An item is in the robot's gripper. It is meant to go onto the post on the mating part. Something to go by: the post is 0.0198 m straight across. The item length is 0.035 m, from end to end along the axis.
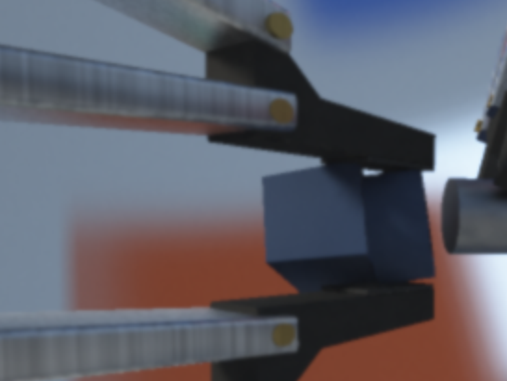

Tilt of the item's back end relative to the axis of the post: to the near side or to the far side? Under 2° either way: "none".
Far side
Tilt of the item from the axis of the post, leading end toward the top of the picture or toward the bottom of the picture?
Up
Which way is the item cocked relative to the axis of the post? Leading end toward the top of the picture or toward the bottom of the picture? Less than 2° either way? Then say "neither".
Up
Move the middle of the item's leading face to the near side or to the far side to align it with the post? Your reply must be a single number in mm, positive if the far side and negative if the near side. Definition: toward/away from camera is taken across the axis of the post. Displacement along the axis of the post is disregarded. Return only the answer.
-0.4
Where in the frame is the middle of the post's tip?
(449, 215)
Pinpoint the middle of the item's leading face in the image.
(429, 224)
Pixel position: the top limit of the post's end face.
(450, 177)
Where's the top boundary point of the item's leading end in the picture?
(421, 169)
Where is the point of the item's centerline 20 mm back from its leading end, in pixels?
(347, 233)
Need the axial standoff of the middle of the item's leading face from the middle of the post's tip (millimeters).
5.2
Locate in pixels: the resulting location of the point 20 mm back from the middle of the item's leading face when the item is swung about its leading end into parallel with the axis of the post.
(345, 221)
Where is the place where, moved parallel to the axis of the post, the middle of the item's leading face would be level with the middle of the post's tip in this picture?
(449, 224)
